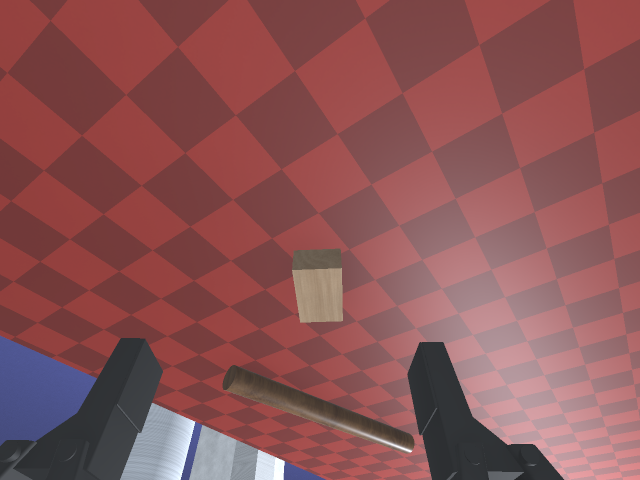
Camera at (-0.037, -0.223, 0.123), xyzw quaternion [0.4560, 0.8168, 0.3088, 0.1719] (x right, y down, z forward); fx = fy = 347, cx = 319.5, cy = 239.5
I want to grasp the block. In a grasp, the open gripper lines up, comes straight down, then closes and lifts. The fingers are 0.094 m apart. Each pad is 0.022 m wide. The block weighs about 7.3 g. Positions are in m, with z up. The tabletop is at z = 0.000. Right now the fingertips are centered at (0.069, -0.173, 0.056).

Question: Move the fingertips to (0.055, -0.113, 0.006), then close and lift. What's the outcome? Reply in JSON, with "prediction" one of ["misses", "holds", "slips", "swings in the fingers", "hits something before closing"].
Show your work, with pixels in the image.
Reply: Open fingertips: (317, 286) and (500, 289)
Their height above the table: 0.006 m
Way in: a finger hits the block at (315, 310).
Answer: {"prediction": "hits something before closing"}

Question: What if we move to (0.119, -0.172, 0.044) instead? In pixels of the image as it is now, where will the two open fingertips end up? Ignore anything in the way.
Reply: (139, 380) and (338, 382)

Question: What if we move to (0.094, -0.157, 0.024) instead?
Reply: (199, 327) and (389, 329)

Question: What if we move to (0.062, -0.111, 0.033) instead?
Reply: (312, 340) and (513, 343)
